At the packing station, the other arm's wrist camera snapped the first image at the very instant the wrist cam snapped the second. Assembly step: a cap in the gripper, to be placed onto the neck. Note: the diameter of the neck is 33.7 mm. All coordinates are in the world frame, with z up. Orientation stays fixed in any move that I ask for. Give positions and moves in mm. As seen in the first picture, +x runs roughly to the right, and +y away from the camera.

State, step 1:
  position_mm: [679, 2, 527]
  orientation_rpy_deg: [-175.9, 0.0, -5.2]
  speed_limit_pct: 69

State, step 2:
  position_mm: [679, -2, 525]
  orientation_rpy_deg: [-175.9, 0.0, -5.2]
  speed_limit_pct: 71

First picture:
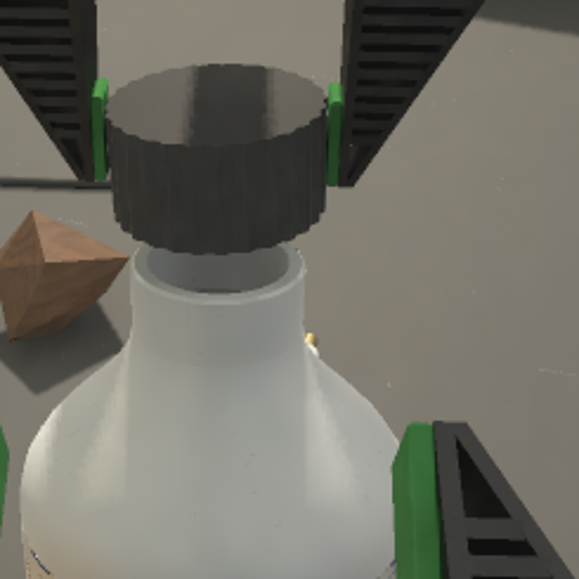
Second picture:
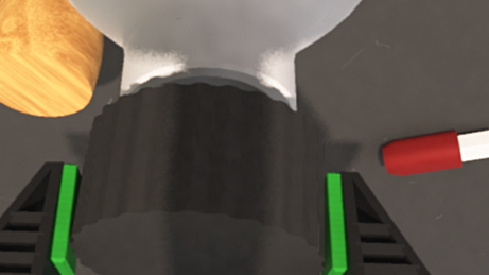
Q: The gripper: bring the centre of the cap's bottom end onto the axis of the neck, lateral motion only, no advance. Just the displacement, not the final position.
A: [0, -5, 0]
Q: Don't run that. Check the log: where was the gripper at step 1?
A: [679, 2, 527]
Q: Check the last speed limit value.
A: 71%
